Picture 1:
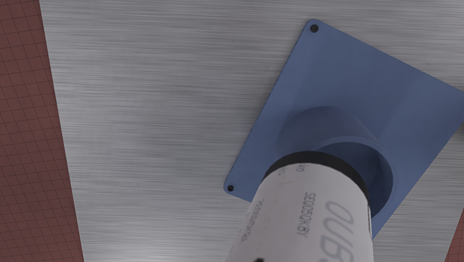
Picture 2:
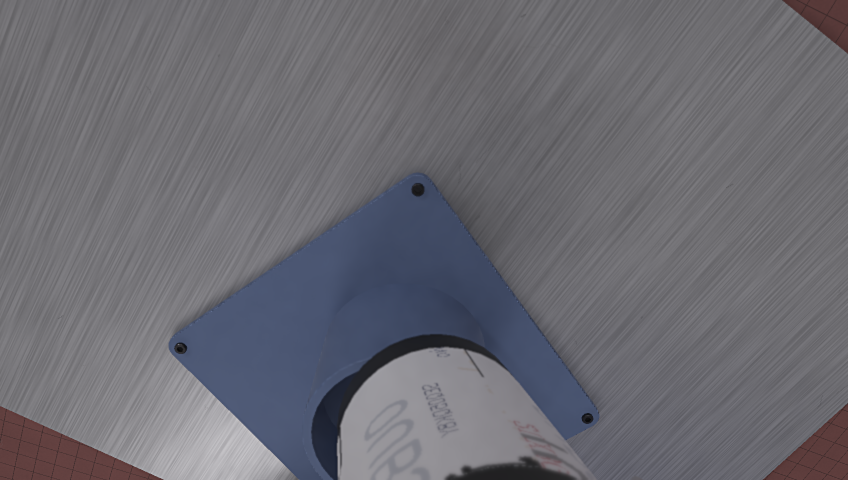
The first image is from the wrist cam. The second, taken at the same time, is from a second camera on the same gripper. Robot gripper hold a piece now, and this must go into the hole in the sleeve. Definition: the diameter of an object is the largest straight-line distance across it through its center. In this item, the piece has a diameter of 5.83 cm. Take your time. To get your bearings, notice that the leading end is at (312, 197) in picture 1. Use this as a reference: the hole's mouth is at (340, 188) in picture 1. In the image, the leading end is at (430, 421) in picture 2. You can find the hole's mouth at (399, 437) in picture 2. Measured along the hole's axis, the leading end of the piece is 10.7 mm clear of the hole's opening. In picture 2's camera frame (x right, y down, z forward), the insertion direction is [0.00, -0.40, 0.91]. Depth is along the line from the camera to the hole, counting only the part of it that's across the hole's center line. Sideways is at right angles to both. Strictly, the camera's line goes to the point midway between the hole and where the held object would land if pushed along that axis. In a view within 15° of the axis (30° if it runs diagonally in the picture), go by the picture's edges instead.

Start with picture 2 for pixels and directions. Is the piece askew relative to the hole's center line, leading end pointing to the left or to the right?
Left

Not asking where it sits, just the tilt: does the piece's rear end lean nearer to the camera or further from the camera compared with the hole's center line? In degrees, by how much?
15° nearer

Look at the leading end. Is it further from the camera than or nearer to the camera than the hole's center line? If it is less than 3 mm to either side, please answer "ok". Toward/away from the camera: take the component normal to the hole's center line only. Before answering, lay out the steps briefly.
Picture 2: leading end at (430, 421), hole at (399, 437)
Picture 1: leading end at (312, 197), hole at (340, 188)
Let g be the gap along the axis, d the offset away from picture 2's camera, and s the offset to the right in picture 2
s ≈ 10.0 mm
In picture 2 it looks -5.3 mm out along the axis: 0.64 g + 0.77 d - 0.03 s = -5.3
In picture 1 it looks -15.6 mm across the axis (right is positive): 1.0 d + 0.01 s = -15.6
Solving: g = 11.1 mm, d = -15.7 mm
So: Nearer
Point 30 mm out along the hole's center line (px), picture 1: (357, 220)
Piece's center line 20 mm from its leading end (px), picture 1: (308, 218)
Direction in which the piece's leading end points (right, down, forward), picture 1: [0.29, -0.39, 0.87]
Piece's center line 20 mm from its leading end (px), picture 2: (441, 450)
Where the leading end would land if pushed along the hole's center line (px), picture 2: (430, 400)
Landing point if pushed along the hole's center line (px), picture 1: (309, 186)
